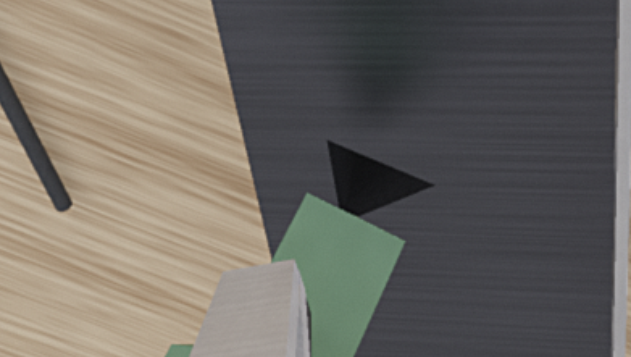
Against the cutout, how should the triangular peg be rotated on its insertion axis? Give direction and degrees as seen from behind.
Clockwise 5°

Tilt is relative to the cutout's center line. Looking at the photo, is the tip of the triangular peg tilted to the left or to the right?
To the right.

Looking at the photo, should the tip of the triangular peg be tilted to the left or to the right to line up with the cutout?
To the left.

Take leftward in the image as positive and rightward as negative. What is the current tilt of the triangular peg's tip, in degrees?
-11°

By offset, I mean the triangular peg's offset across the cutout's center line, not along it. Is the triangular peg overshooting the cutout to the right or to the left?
left

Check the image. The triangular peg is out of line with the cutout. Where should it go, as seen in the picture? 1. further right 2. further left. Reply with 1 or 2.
1

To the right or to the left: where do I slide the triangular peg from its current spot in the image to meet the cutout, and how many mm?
To the right, 0.8 mm

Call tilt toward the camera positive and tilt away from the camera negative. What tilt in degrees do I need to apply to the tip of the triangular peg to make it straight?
-3°

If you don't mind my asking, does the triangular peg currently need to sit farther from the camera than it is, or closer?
farther

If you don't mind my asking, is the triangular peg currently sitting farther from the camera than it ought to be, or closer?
closer
